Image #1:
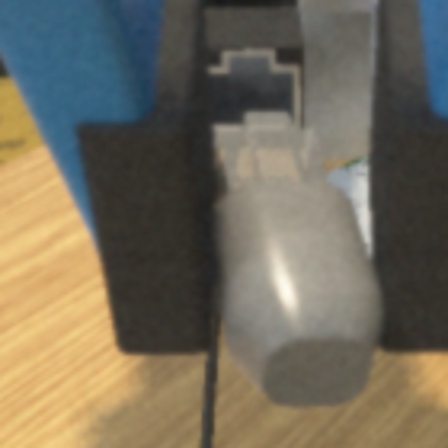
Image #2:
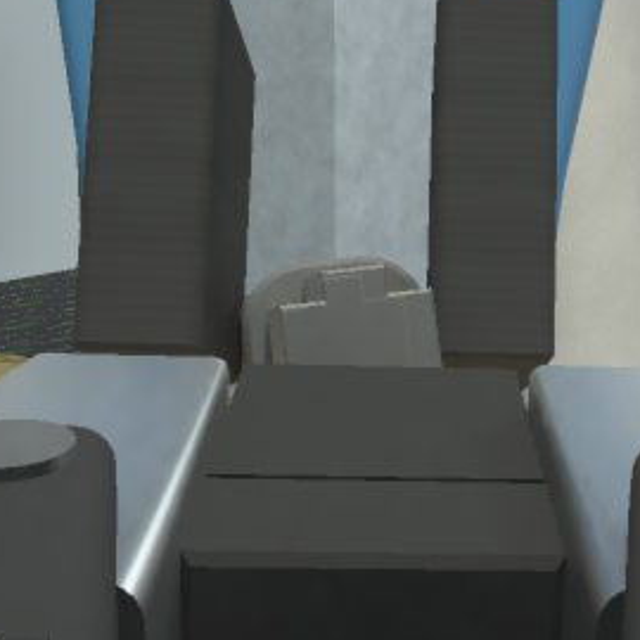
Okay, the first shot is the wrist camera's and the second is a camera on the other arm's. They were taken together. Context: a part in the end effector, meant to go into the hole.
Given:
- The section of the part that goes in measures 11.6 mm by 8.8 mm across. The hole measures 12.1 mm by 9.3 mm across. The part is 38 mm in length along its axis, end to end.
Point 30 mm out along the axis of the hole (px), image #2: (381, 332)
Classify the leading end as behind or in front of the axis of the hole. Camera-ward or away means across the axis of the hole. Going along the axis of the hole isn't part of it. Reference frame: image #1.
In front
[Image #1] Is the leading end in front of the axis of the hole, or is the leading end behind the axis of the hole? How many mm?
0.8 mm in front
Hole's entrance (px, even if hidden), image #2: (377, 483)
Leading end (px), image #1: (260, 150)
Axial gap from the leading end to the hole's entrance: 25.0 mm
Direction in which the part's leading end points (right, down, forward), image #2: [0.22, -0.02, -0.97]
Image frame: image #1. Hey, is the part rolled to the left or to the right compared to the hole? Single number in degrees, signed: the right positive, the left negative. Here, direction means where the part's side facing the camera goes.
+7
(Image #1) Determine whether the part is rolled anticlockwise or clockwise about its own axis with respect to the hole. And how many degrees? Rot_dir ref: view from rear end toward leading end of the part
7° clockwise
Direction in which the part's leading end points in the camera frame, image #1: [-0.16, -0.72, 0.67]
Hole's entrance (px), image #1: (249, 98)
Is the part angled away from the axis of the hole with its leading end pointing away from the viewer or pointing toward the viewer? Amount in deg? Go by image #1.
17° toward
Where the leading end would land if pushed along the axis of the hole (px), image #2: (352, 470)
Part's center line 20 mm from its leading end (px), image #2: (333, 341)
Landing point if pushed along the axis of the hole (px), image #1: (260, 93)
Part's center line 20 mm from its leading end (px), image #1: (288, 258)
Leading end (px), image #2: (361, 341)
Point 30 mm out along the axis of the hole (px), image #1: (248, 171)
